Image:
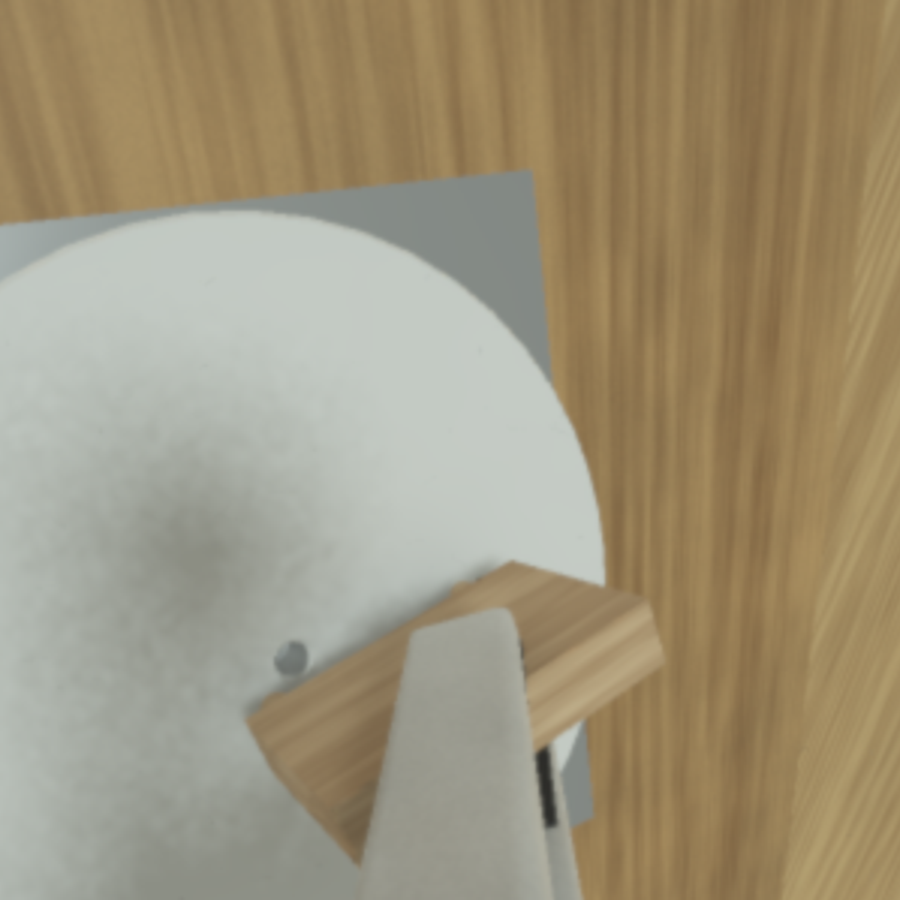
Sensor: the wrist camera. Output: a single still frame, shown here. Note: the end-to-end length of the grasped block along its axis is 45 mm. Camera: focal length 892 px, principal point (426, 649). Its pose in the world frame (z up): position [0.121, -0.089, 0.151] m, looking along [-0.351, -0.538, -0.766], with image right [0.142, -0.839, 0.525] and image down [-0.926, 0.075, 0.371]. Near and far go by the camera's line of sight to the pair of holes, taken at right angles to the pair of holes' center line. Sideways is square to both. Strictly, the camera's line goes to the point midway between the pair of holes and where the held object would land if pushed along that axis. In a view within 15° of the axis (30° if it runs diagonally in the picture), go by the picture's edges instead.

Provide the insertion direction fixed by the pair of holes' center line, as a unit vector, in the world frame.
[-0.13, -0.03, -0.99]
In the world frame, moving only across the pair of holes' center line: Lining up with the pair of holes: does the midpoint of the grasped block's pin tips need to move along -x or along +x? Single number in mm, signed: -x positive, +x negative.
-3.5
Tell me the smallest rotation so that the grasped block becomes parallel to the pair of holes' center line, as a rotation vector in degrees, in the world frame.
[2, -1, 0]
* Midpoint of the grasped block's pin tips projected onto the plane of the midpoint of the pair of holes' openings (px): (367, 645)
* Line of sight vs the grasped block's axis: 29 degrees
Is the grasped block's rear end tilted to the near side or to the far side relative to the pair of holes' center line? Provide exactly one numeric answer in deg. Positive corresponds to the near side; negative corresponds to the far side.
3
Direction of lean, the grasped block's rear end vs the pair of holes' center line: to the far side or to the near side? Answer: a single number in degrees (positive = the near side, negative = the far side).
3
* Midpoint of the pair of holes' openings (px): (393, 625)
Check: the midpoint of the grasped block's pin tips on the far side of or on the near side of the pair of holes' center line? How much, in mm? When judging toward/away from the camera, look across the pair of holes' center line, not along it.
Near side, 3.0 mm
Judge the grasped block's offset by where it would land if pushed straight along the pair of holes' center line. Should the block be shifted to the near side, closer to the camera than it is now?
No
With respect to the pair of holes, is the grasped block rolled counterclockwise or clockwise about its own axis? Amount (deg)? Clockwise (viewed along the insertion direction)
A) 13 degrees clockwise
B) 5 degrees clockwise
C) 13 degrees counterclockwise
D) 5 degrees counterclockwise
C
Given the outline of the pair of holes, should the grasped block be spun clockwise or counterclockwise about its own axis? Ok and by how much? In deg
Clockwise, 13 degrees
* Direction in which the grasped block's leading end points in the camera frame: [-0.47, -0.24, 0.85]
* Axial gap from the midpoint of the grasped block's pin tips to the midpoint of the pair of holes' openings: 1.6 mm
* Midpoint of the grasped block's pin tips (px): (371, 648)
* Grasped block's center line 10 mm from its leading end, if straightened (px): (399, 663)
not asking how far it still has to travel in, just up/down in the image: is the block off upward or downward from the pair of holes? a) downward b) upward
a
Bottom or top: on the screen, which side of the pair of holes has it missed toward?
bottom
